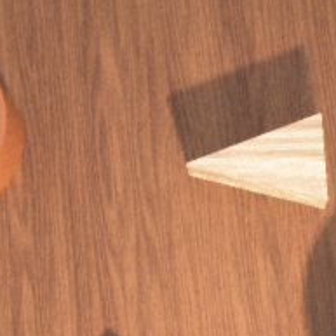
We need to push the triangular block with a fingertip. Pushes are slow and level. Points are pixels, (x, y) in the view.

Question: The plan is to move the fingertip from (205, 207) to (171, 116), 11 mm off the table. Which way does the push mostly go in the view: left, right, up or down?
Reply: up

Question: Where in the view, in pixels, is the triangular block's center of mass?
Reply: (277, 164)

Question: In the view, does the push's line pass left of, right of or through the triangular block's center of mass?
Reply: Left of it

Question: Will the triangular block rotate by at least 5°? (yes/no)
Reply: yes
